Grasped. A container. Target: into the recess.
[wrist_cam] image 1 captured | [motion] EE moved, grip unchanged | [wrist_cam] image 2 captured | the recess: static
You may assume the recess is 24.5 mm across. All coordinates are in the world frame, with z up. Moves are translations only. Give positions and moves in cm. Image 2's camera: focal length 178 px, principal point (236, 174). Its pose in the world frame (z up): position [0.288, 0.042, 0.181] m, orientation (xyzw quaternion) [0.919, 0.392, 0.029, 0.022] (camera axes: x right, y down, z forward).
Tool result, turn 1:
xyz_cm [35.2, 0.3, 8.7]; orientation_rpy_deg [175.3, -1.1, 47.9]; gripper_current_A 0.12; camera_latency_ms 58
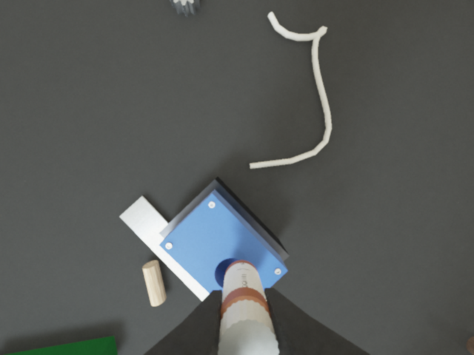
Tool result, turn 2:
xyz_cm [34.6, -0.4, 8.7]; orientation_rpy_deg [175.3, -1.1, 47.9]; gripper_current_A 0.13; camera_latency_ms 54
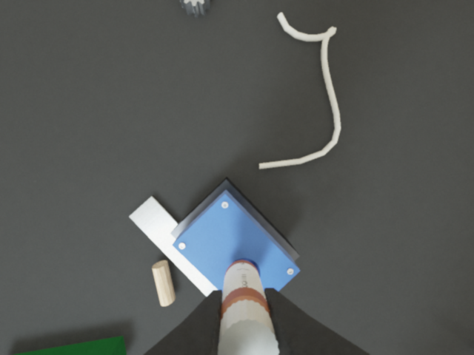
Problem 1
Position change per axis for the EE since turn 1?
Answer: [-0.6, -0.7, 0.0]

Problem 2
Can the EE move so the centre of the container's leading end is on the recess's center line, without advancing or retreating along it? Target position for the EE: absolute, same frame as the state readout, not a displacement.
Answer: [35.0, -0.5, 8.7]

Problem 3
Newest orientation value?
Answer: [175.3, -1.1, 47.9]
